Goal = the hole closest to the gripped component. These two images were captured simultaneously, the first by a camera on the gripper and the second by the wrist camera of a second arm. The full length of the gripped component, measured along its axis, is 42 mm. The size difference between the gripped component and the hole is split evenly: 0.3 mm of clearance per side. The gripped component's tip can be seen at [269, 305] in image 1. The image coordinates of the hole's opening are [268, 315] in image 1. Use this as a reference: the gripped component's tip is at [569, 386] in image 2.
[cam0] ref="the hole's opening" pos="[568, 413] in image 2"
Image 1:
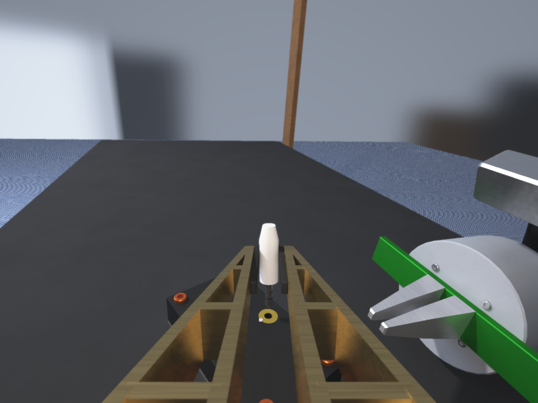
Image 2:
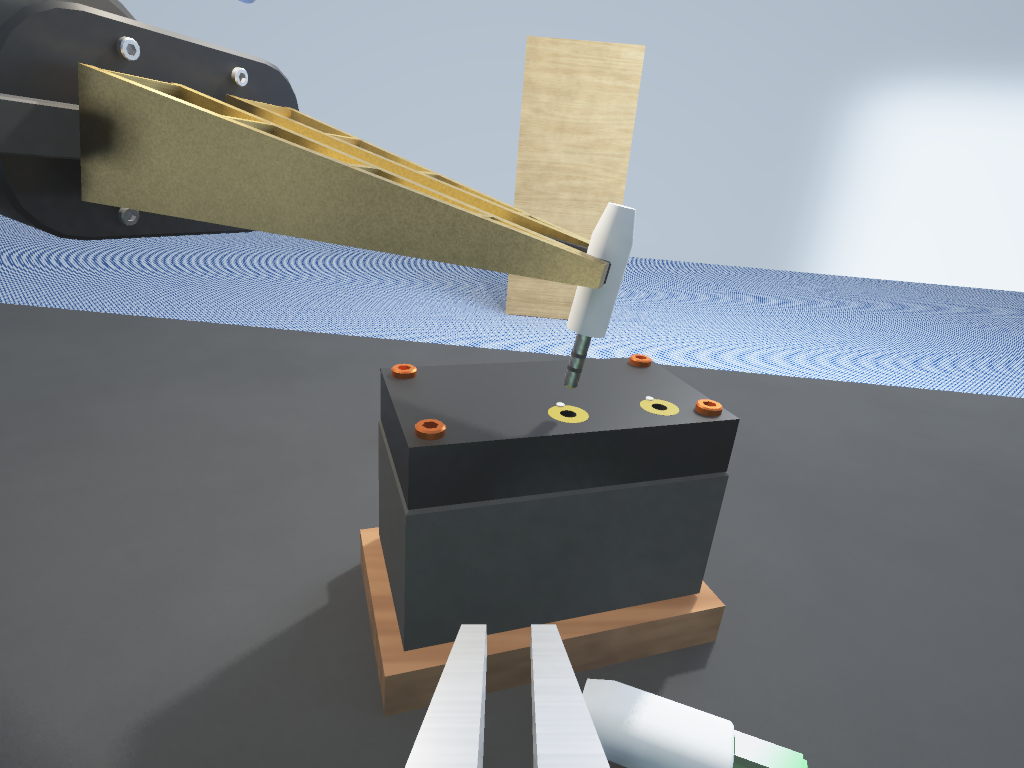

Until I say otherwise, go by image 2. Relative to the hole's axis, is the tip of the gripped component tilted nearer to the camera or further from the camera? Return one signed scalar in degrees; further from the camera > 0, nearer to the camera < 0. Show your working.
If it were straight, the gripped component would be seen about 68° from end-on
It's seen about 70° from end-on
Its rear end leans 70 - 68 = 2° further from the camera, so its tip points nearer to the camera
=> -2

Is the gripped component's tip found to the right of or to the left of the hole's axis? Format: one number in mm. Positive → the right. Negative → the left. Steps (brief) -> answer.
Tip at [569, 386], hole at [568, 413]
Gap along the axis ≈ 7.1 mm
Pushed straight in, it lands at [566, 413]
Its miss has a component of 2.2 px to the left
Scale that way ≈ 4.19 px/mm
Offset = 2.2 / 4.19 = 0.5 mm
=> -0.5

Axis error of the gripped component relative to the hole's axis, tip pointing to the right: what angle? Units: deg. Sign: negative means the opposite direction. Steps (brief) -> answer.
Tip at [569, 386]
30 mm back along its center line: [606, 261]
If it were straight, that would be at [585, 258]
The difference has a component of 20.8 px to the right
At about 4.64 px/mm, that's 20.8 / 4.64 = 4.5 mm
Its rear end leans asin(4.5 / 30) = 9° that way, so its tip points to the left
=> -9
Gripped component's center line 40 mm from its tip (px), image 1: [269, 229]
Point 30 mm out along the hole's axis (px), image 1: [272, 266]
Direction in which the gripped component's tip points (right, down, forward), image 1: [0.00, 0.97, 0.23]
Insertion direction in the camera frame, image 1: [-0.06, 0.93, 0.37]
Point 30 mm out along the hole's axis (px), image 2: [583, 291]
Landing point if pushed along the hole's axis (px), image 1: [268, 316]

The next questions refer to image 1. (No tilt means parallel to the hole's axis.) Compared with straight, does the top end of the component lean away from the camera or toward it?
away
